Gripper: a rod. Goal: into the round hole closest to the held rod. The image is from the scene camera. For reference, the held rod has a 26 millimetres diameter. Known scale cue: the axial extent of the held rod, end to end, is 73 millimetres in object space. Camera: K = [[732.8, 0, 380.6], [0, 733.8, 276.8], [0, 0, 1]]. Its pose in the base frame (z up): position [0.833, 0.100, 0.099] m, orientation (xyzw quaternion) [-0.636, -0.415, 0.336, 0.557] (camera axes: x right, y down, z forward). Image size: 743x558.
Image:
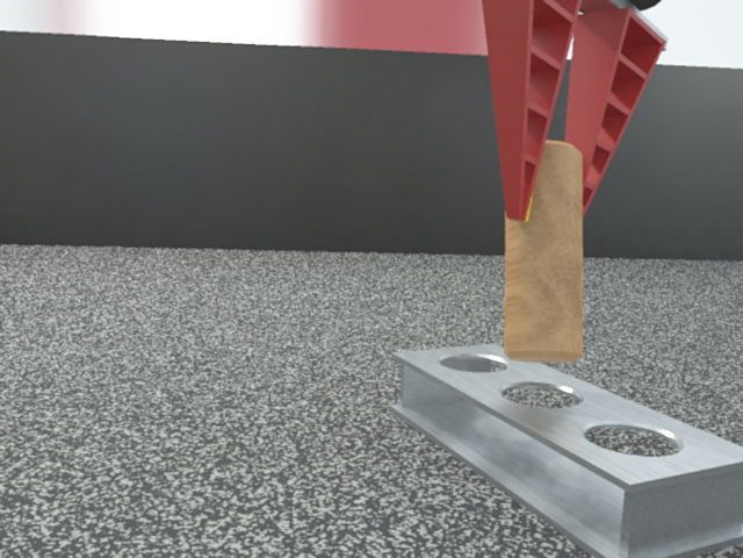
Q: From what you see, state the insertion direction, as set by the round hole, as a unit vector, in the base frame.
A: [0.00, 0.00, -1.00]

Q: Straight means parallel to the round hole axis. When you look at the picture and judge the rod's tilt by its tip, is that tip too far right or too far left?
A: The tip is too far right.

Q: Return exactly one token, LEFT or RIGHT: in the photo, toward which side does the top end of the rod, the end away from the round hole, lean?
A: LEFT

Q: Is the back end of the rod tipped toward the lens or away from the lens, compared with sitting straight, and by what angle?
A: Away from the lens, 19°

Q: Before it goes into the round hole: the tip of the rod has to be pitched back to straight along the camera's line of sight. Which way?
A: Away from the lens

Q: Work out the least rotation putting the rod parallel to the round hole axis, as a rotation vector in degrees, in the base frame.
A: [9, 17, 0]

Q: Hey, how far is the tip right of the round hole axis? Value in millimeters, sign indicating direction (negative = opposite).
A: 0.0

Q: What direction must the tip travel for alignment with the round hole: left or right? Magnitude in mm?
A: 0.0 mm

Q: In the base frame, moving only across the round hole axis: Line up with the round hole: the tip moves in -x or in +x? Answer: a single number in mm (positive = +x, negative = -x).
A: +0.1

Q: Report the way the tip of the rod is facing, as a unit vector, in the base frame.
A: [0.29, -0.15, -0.94]

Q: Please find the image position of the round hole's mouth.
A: (540, 394)

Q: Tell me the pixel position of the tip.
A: (542, 360)

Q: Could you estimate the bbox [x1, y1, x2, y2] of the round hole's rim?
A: [501, 382, 580, 407]

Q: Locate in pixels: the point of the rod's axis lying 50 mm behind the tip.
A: (543, 216)

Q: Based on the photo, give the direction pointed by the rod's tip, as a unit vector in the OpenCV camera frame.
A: [-0.04, 0.98, -0.18]

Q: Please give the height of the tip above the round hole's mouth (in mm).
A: 11.8 mm

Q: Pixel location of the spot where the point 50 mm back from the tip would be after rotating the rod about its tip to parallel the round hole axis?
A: (553, 210)

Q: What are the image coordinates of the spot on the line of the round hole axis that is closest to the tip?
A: (543, 360)

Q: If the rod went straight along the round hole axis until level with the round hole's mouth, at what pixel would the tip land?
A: (540, 394)
